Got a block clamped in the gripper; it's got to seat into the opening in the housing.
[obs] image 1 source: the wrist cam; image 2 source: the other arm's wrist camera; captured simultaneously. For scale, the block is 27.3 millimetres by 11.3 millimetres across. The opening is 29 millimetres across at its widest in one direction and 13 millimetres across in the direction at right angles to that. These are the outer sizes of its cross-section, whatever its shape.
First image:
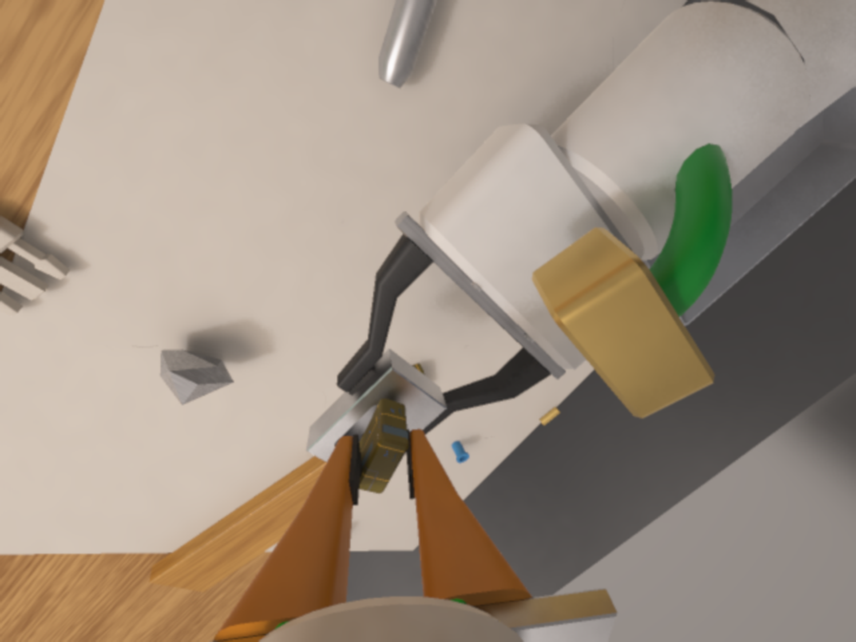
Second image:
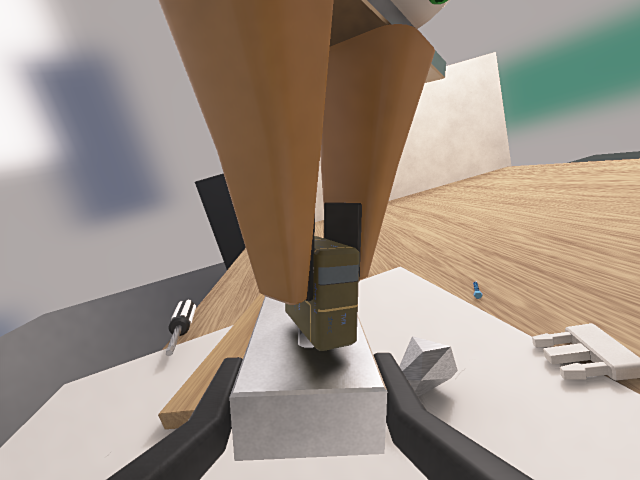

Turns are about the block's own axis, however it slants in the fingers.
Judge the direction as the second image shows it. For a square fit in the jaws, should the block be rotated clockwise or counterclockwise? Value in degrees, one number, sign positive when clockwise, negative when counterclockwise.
-27
